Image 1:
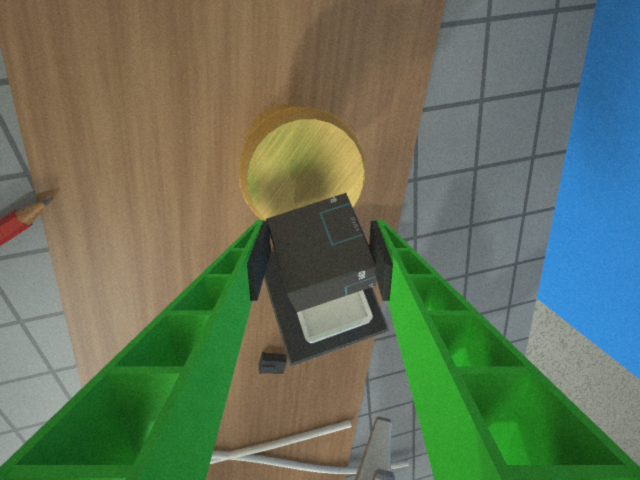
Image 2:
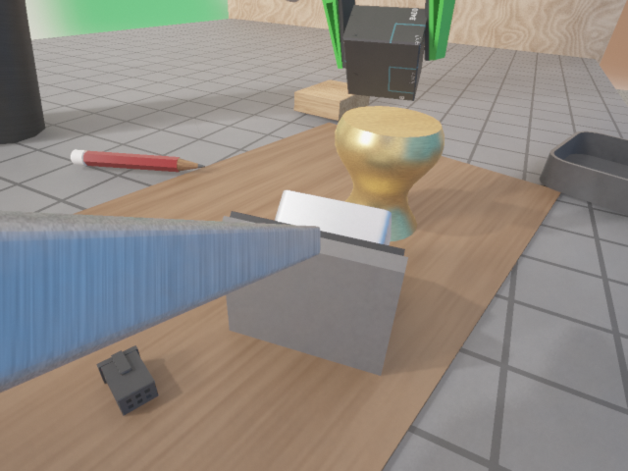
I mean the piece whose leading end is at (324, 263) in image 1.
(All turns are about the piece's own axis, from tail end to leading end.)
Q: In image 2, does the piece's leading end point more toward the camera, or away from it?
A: toward

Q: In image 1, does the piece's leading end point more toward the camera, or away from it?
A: away

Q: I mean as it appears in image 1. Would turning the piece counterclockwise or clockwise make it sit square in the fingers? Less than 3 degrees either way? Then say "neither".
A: clockwise

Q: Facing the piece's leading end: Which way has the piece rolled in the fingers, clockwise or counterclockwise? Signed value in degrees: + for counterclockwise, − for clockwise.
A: -17.5

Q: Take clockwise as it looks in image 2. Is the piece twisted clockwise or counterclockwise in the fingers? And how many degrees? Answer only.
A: 17.5 degrees clockwise
